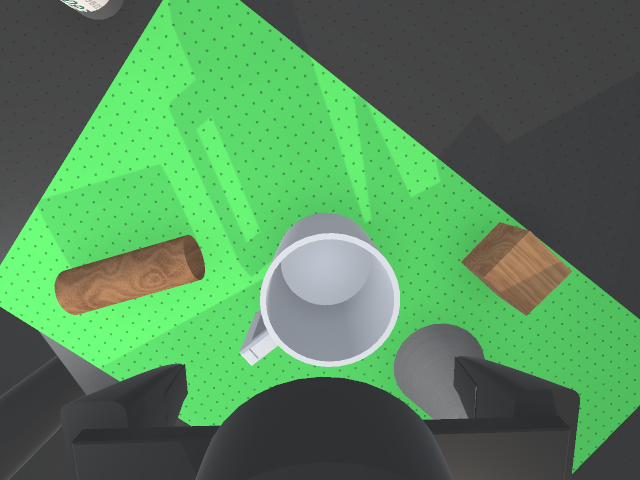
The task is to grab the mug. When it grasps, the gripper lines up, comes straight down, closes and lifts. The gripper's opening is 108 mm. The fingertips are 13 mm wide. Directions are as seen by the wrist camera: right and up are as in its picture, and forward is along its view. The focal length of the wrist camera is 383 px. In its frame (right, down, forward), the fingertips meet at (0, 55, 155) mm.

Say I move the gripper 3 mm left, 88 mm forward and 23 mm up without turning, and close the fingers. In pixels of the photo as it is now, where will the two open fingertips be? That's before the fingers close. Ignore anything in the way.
(230, 291) and (400, 287)

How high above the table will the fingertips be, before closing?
78 mm

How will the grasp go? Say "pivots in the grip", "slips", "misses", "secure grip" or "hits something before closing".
secure grip

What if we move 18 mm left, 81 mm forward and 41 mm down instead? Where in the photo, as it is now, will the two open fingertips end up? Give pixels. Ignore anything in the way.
(202, 398) and (378, 393)

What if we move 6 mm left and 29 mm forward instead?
(196, 356) and (420, 350)

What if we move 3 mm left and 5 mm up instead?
(179, 365) and (447, 358)

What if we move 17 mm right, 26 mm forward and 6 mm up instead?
(240, 345) and (469, 339)

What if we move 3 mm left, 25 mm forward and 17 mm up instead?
(198, 323) and (428, 317)

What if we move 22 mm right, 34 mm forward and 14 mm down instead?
(255, 381) and (474, 375)
